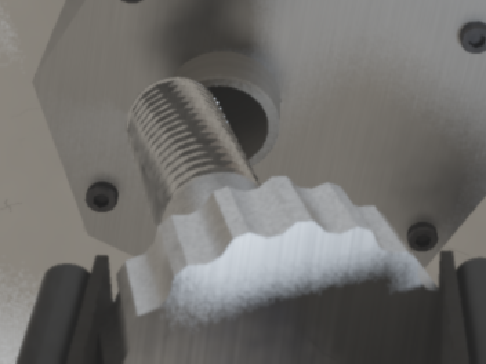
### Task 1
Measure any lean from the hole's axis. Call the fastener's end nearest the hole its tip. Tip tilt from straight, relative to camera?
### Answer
16° away from the camera.
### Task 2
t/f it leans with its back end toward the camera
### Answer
true
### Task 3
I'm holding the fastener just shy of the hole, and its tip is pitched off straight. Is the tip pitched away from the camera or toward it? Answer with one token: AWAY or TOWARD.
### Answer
AWAY
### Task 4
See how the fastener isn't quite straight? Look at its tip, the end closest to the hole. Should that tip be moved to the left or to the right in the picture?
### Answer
Right
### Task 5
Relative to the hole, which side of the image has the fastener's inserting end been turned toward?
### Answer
Left
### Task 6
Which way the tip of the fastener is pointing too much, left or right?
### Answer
It points too much to the left.
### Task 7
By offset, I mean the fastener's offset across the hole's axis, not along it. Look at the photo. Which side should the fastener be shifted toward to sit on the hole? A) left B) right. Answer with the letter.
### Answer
B
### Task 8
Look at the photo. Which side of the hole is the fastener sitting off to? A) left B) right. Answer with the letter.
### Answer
A
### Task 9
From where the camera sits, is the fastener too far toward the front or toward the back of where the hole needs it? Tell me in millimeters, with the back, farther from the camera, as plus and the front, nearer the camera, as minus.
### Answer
-2.3 mm
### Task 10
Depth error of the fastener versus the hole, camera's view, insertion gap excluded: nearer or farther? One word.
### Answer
nearer
